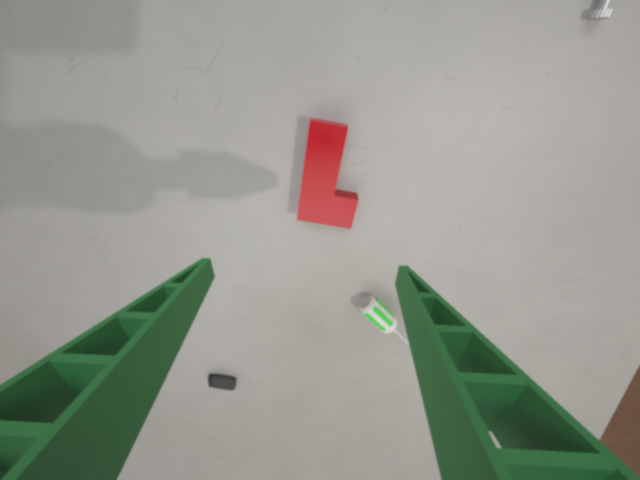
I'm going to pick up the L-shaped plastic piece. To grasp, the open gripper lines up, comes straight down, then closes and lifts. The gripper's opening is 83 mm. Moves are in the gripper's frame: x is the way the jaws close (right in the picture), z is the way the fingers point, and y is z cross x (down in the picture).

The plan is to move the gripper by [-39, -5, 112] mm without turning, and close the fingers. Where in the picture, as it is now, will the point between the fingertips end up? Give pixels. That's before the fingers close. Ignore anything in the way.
[269, 177]

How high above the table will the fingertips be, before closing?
6 mm

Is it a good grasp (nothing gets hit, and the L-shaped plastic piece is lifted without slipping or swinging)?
No

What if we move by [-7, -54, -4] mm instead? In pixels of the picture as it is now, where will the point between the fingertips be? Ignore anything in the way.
[277, 147]

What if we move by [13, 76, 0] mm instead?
[328, 371]
